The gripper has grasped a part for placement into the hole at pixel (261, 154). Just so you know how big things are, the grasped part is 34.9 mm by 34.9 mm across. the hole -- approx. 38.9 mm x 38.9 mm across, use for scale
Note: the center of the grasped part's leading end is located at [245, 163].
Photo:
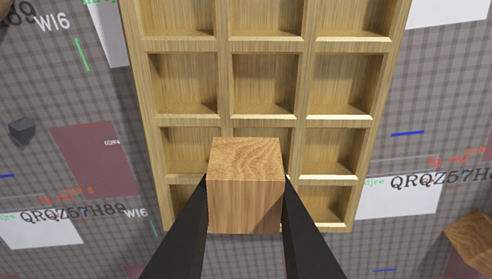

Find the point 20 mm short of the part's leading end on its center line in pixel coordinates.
[245, 186]

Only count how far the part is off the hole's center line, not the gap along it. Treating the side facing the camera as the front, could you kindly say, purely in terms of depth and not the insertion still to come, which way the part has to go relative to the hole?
Toward the back

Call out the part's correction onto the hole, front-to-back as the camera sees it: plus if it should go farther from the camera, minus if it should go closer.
+16.6 mm

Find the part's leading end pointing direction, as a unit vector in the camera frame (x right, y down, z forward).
[0.01, -0.54, 0.84]

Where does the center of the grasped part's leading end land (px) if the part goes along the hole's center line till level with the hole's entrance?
[246, 133]

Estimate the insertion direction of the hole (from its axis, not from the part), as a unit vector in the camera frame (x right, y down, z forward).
[0.01, -0.52, 0.85]

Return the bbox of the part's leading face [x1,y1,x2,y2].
[213, 136, 278, 187]

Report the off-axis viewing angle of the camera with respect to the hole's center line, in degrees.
34.3

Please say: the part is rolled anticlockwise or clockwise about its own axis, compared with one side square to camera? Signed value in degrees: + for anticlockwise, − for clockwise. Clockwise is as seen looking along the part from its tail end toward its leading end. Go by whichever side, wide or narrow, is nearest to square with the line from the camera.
-0.2
